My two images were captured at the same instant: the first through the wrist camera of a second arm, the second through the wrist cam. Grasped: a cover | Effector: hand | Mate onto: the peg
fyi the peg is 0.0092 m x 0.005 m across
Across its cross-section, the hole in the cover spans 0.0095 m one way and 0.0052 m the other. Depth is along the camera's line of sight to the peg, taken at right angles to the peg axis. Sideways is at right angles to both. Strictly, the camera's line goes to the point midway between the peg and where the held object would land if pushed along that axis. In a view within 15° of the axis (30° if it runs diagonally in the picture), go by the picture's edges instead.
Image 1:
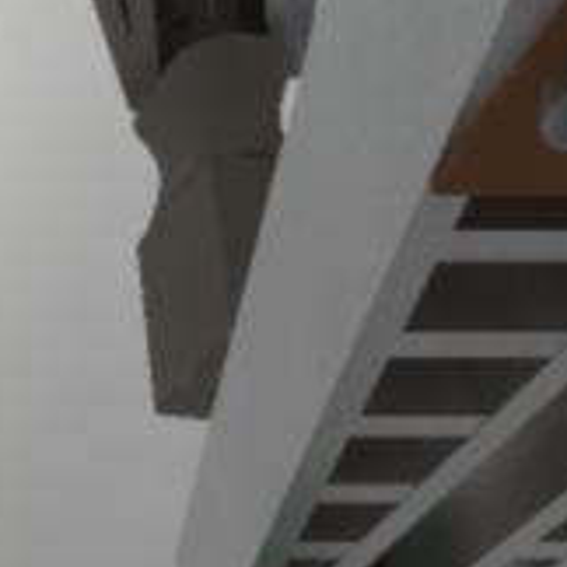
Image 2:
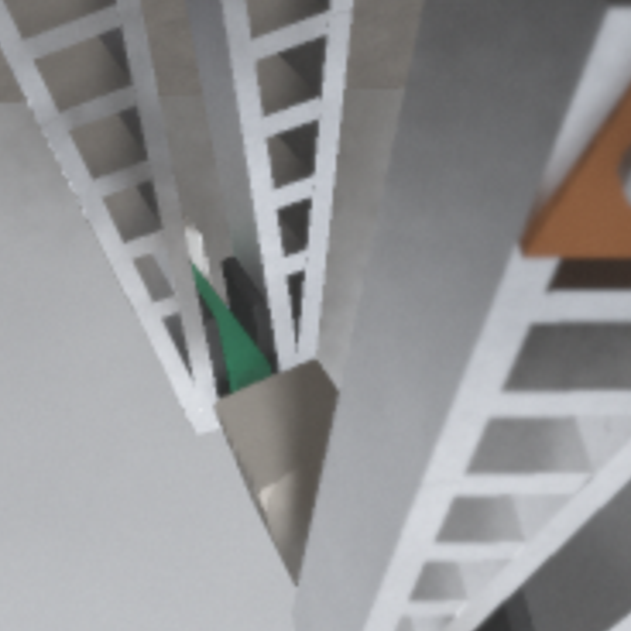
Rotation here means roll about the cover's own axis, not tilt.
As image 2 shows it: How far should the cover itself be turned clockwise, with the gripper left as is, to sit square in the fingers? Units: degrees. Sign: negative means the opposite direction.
28
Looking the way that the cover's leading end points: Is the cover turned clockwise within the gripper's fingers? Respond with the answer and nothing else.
No
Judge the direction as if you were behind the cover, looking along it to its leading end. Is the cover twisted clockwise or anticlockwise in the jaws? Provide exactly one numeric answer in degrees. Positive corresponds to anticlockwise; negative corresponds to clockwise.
28
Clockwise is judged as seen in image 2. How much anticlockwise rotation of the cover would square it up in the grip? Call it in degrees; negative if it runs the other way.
-28
